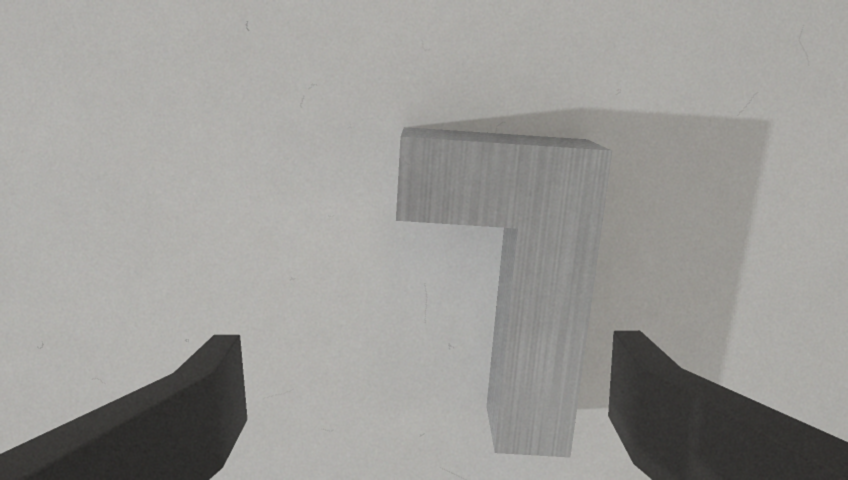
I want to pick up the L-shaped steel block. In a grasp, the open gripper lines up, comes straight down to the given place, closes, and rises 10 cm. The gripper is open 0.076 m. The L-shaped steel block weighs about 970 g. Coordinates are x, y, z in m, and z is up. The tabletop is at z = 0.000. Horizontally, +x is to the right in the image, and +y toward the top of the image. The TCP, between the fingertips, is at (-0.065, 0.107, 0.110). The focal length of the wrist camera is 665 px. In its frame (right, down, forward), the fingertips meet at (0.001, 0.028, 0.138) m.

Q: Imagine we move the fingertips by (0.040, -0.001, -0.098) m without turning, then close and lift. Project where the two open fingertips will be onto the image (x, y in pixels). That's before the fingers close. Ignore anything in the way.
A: (432, 255) and (649, 252)

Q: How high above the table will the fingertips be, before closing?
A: 0.012 m

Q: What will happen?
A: It's held firmly, and lifts cleanly.
